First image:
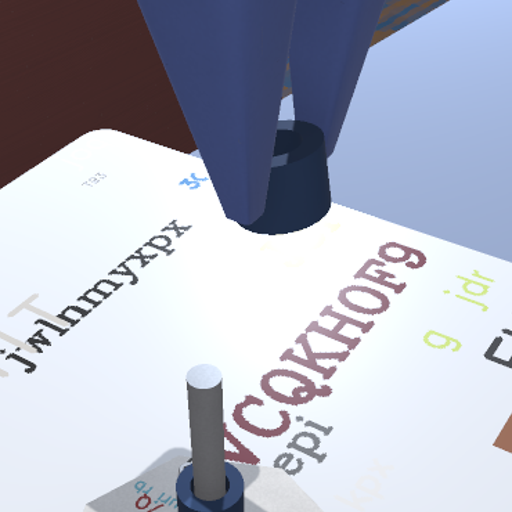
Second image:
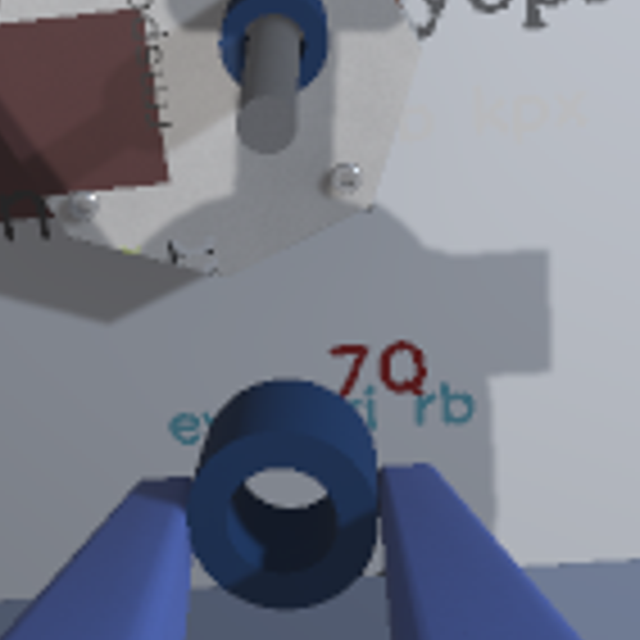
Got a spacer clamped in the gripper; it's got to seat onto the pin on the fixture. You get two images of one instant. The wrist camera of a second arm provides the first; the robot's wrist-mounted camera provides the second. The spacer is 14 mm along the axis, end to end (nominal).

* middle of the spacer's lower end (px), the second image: (289, 460)
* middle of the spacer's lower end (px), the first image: (282, 209)
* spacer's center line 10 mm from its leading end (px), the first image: (276, 164)

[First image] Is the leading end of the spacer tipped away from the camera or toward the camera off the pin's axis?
toward

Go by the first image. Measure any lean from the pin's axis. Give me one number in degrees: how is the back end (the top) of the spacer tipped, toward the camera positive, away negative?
-4°
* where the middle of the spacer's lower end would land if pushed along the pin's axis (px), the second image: (294, 250)
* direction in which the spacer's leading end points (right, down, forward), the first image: [0.17, 0.76, 0.63]
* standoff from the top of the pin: 55.3 mm

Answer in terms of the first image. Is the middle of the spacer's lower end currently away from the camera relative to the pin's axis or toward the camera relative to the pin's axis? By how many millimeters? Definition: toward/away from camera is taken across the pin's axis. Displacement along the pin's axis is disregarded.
9.7 mm toward
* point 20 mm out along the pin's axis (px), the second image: (262, 176)

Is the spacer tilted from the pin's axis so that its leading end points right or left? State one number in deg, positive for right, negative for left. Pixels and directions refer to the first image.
9
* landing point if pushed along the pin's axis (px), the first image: (277, 403)
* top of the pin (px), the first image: (204, 376)
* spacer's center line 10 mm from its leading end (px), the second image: (284, 501)

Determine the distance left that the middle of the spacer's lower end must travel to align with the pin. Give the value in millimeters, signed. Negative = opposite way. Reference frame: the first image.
18.0

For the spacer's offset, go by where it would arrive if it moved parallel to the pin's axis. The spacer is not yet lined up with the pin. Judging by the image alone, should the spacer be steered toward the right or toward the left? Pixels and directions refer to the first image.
Toward the left
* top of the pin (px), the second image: (266, 125)
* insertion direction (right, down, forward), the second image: [0.04, -0.35, 0.94]
